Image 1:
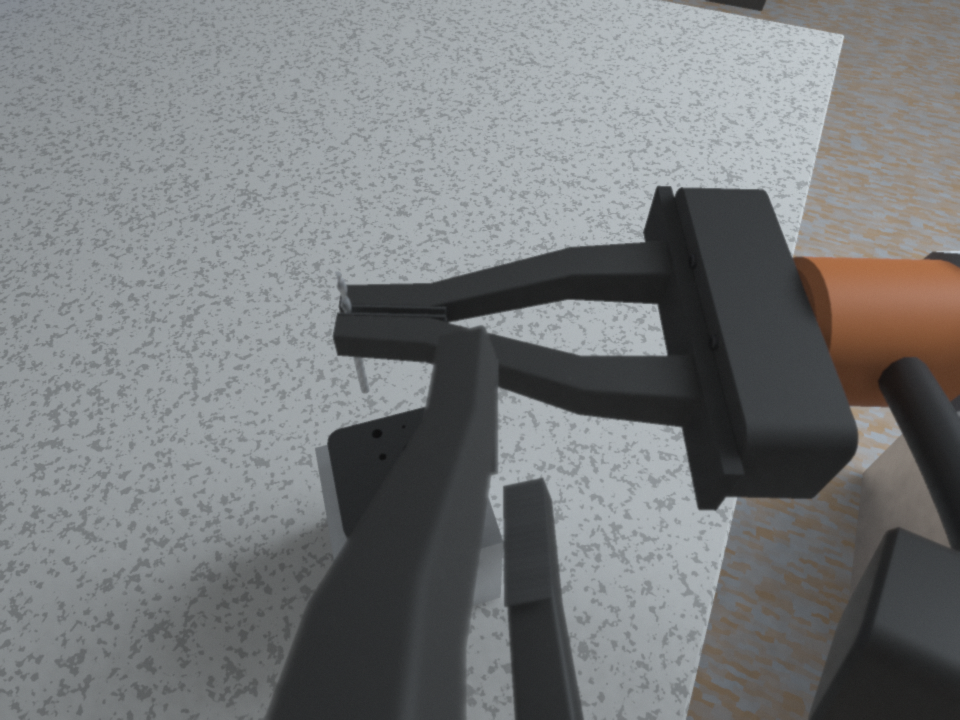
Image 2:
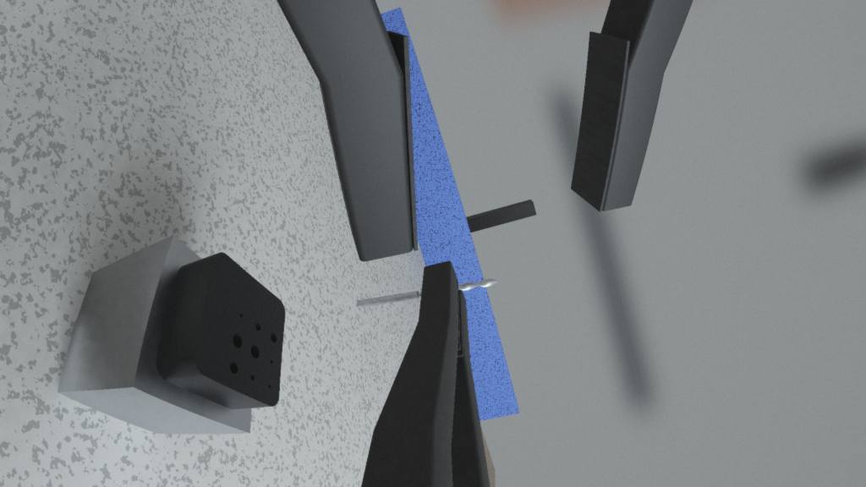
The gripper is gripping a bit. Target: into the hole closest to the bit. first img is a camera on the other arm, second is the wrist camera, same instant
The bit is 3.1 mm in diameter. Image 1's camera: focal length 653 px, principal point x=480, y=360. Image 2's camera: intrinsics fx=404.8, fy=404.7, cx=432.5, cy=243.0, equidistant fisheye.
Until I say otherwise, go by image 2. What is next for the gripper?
Swing the bit's tail end 4° toward the top of the picture and 5° toward the viewer, pivoting on its leading end. Shift the bit 0.6 mm away from the viewer. Then push it straight in.
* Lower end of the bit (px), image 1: x=365, y=390
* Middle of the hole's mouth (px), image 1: x=382, y=456
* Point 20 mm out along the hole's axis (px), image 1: x=376, y=433
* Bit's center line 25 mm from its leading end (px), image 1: x=354, y=343
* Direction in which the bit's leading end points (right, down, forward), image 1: [0.02, 0.69, 0.73]
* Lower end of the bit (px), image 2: x=357, y=304
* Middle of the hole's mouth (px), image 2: x=258, y=327
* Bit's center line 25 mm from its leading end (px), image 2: x=419, y=294
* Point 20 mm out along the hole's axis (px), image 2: x=293, y=319
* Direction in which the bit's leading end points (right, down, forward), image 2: [-0.98, 0.18, 0.10]
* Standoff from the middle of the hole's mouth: 51.4 mm
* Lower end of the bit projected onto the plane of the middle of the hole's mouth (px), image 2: x=257, y=327
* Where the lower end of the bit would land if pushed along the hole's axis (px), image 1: x=383, y=457
